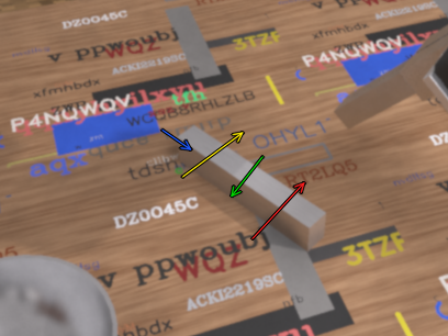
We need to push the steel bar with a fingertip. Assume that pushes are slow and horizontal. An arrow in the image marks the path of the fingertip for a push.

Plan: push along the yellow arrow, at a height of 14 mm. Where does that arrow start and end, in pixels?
From [182, 176] to [242, 132]

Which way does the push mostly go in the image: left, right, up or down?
right

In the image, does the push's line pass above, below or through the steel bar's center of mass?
Above it

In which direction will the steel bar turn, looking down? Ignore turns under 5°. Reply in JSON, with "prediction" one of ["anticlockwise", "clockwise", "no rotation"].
{"prediction": "clockwise"}
